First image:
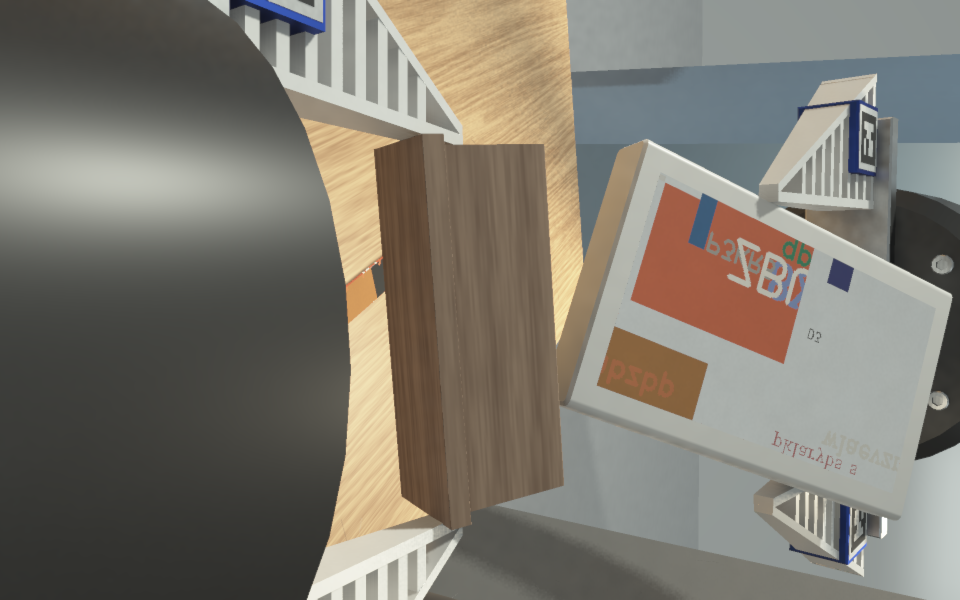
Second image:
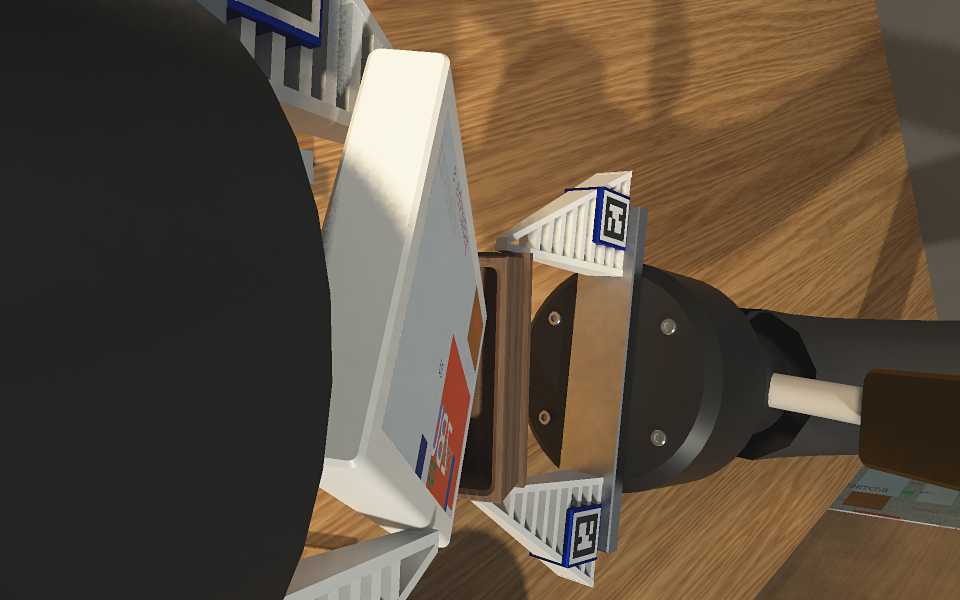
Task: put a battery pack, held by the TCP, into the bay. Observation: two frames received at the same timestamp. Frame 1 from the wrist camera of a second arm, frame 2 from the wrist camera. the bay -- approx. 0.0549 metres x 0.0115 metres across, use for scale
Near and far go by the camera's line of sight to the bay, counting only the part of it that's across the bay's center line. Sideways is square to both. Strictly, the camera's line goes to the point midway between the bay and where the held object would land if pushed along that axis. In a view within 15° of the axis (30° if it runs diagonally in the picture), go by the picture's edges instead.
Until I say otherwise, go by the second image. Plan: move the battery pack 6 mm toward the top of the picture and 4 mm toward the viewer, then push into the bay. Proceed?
Not yet. Swing the battery pack's tail end 16° toward the bottom of the picture and 22° away from the viewer, pivoting on its tip. Roll it 3° anticlockwise, as seen from its tail end. Then make that move, and guide it straight in.
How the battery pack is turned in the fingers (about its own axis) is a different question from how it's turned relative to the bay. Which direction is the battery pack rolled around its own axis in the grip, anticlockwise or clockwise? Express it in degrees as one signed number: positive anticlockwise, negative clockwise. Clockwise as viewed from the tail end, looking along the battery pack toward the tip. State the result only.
-5
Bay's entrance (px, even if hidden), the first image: (529, 315)
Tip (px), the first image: (593, 269)
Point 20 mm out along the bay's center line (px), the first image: (613, 303)
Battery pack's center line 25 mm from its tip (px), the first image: (693, 311)
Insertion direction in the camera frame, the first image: [-0.86, 0.11, -0.49]
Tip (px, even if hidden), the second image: (445, 419)
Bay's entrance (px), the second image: (470, 378)
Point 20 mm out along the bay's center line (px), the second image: (445, 391)
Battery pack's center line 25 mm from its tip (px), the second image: (432, 387)
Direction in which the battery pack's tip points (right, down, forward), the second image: [0.06, 0.39, 0.92]
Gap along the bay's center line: 16 mm
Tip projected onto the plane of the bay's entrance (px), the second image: (465, 407)
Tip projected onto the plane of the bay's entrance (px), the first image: (524, 276)
